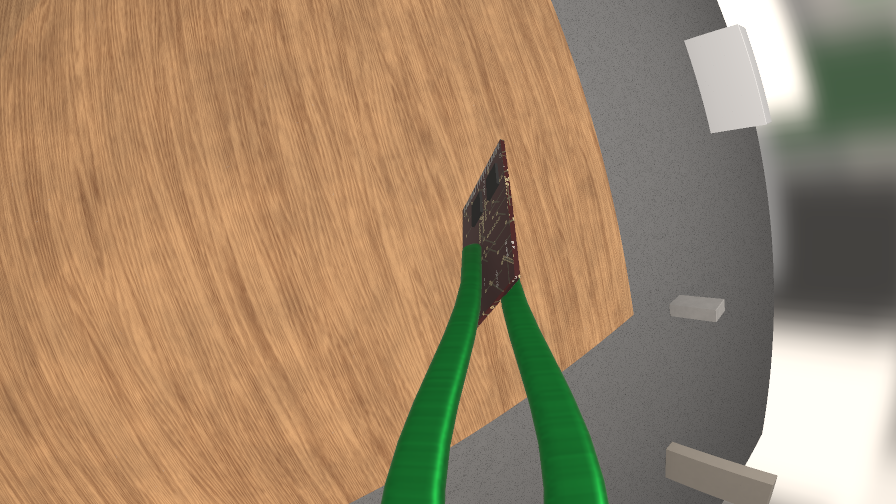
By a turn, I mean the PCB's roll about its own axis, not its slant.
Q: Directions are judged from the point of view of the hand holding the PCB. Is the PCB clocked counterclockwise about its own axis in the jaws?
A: No
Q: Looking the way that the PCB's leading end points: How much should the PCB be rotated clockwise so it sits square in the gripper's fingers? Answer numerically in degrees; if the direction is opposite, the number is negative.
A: -25
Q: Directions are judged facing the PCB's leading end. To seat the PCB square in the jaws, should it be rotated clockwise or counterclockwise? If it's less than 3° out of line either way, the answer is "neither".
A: Clockwise
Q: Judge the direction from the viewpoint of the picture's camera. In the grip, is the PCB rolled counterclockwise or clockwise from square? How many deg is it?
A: 25° clockwise
